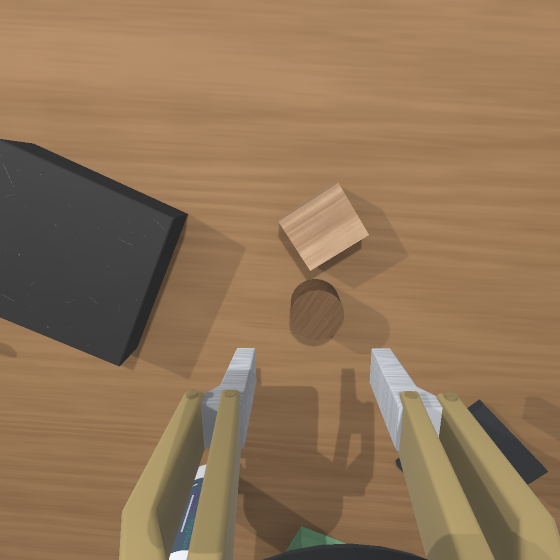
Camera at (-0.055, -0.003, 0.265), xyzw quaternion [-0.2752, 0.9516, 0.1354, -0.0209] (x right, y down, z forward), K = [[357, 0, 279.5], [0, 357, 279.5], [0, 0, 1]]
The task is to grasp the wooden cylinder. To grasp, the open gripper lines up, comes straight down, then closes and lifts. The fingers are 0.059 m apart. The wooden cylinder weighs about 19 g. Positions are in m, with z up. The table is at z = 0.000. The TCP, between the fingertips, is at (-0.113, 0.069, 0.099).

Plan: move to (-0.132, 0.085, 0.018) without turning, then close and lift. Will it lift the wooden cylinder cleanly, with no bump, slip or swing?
No

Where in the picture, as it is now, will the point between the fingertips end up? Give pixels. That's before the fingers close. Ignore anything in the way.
(316, 340)

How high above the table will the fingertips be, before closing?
0.018 m
